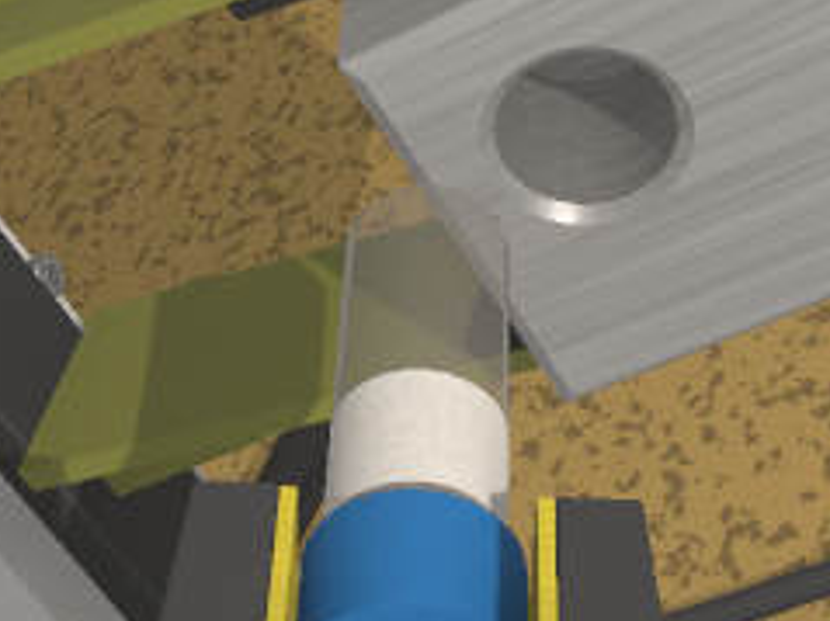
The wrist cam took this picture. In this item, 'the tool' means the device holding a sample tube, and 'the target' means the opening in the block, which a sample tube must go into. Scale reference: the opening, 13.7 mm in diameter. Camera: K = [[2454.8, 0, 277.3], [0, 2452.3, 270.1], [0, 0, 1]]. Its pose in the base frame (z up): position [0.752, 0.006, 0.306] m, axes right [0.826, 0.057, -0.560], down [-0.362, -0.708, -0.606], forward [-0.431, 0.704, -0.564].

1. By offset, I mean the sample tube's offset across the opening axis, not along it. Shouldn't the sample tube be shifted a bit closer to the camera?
Yes

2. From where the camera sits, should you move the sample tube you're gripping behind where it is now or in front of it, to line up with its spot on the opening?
In front

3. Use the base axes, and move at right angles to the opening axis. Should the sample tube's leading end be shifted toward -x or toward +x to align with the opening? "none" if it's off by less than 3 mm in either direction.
+x

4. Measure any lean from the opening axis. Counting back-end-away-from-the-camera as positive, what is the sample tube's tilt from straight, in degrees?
2 degrees

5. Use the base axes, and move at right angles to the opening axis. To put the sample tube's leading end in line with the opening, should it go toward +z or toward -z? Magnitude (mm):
4.1 mm -z

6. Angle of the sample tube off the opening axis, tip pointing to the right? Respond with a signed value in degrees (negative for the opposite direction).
0

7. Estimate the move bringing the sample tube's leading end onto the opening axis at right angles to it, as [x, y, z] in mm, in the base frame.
[11.1, 0.2, -4.1]

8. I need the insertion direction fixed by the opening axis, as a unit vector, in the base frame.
[-0.07, 0.99, -0.13]

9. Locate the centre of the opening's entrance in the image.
(586, 137)

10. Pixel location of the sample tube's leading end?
(427, 242)

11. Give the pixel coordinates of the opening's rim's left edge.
(493, 138)

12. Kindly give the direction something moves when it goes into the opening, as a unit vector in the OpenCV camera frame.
[0.07, -0.60, 0.80]

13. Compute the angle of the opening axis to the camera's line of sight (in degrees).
34

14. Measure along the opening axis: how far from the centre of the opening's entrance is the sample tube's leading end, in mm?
10.2 mm

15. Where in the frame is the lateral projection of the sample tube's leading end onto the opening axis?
(590, 217)

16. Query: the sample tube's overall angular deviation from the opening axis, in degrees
2
